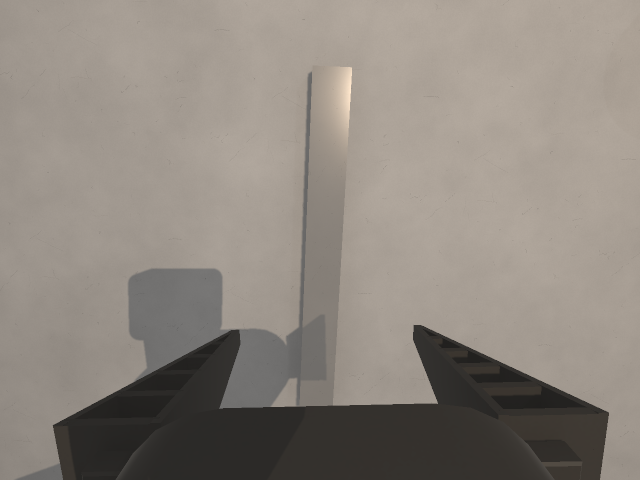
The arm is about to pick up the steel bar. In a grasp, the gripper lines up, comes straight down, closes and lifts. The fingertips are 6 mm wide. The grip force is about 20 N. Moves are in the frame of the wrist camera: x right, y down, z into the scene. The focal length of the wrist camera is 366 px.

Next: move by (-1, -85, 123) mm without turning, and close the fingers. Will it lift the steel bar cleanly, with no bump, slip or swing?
No

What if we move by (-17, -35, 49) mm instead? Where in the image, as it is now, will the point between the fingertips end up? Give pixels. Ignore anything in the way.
(291, 240)

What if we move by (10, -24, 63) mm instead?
(343, 261)

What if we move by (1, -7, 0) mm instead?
(330, 316)

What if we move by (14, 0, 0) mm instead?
(364, 334)
